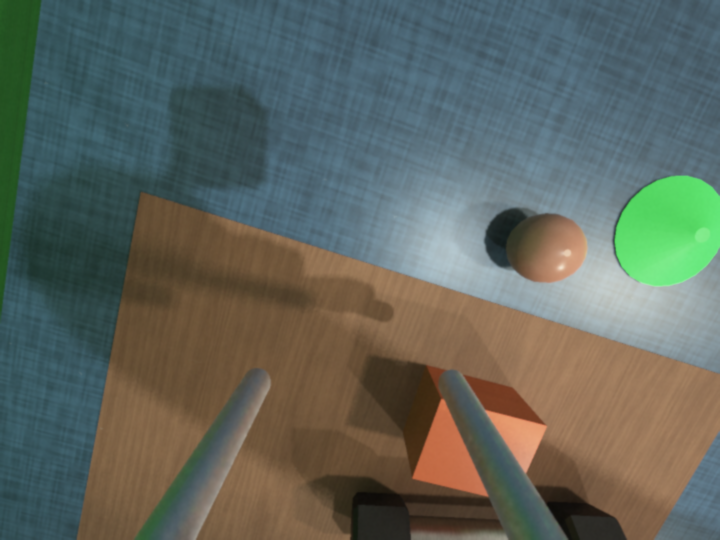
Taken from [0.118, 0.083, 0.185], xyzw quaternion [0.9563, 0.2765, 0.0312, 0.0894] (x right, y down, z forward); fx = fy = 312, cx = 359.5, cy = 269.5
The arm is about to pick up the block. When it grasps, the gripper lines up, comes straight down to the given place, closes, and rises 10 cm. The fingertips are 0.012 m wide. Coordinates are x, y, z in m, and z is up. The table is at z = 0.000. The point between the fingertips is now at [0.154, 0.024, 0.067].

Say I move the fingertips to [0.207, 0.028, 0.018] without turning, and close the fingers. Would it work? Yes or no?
No

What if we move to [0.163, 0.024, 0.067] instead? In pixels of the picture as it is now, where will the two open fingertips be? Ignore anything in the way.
[288, 391] and [454, 392]

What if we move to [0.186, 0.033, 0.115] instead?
[344, 509] and [601, 510]

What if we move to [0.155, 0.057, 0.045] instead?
[320, 301] and [468, 303]

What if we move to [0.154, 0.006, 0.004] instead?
[283, 348] and [395, 349]

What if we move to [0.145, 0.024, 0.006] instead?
[285, 319] and [399, 320]
